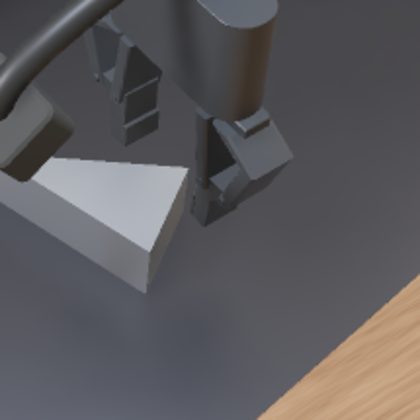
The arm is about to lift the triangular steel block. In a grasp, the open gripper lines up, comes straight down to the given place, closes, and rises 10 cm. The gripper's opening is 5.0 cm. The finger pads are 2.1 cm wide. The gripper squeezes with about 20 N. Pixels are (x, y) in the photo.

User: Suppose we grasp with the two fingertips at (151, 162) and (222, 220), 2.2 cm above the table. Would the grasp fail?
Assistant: Yes.
